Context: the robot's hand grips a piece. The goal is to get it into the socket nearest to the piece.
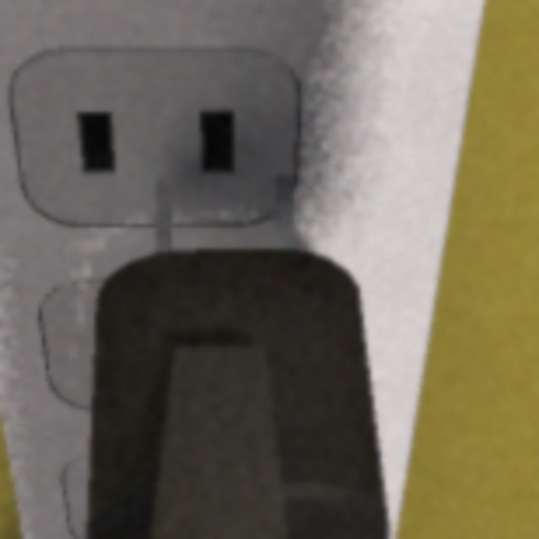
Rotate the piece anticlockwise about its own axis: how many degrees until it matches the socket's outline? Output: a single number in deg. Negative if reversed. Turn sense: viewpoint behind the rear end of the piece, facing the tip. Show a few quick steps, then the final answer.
Across its tip, its midline runs from (156, 196) to (290, 193)
Matched to the socket, that would run from (156, 196) to (290, 193)
So it's rolled about 0°
Final answer: 0
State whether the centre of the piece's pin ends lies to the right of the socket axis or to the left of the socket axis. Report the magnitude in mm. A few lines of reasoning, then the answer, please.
Tip at (223, 195), socket at (157, 142)
Gap along the axis ≈ 3.1 mm
Pushed straight in, it lands at (223, 176)
Its miss has a component of 66.0 px to the right
Scale that way ≈ 9.37 px/mm
Offset = 66.0 / 9.37 = 7.0 mm
Final answer: 7.0 mm right
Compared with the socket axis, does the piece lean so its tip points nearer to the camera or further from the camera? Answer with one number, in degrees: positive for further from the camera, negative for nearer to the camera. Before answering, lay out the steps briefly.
Tip at (223, 195)
10 mm back along its center line: (226, 266)
If it were straight, that would be at (224, 260)
The difference has a component of 6.4 px further from the camera
At about 7.14 px/mm, that's 6.4 / 7.14 = 0.9 mm
Its rear end leans asin(0.9 / 10) = 5° that way, so its tip points nearer to the camera
Final answer: -5
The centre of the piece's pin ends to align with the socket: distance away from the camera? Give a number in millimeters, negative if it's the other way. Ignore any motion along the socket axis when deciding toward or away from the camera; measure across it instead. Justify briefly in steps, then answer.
Tip at (223, 195), socket at (157, 142)
Gap along the axis ≈ 3.1 mm
Pushed straight in, it lands at (223, 176)
Its miss has a component of 32.7 px further from the camera
Scale that way ≈ 7.28 px/mm
Offset = 32.7 / 7.28 = 4.5 mm
Final answer: -4.5
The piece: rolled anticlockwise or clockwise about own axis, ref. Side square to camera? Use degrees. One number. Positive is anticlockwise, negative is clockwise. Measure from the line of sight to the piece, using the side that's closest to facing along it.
-2
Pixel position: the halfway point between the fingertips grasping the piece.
(219, 464)
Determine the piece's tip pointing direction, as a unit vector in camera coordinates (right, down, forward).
[-0.03, -0.76, 0.65]
